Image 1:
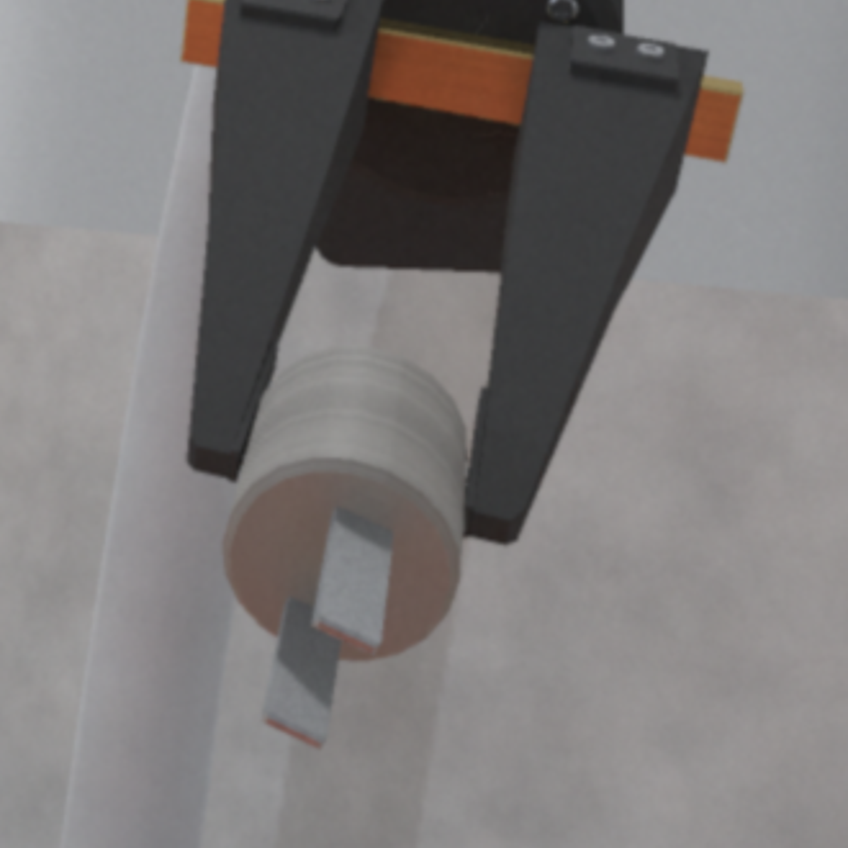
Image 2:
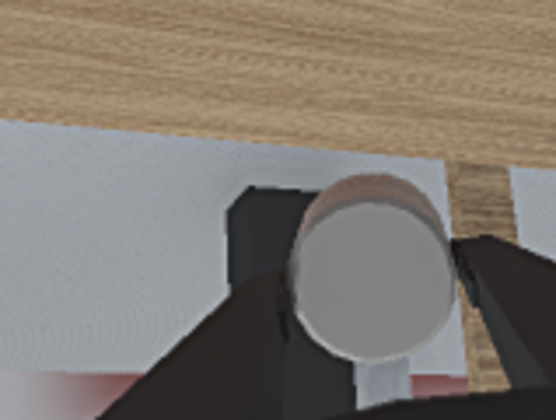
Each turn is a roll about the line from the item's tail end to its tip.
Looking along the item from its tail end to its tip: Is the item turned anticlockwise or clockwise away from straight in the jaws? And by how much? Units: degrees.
15° anticlockwise
